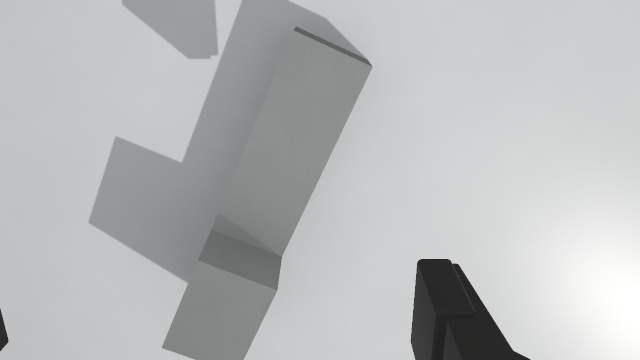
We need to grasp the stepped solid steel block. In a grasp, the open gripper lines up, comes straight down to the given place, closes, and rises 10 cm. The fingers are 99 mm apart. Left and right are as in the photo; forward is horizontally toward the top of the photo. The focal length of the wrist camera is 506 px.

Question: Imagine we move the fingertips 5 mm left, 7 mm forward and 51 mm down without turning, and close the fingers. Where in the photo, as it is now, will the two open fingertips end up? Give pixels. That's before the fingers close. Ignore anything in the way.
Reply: [70, 191] and [370, 192]

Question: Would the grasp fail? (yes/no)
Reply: yes
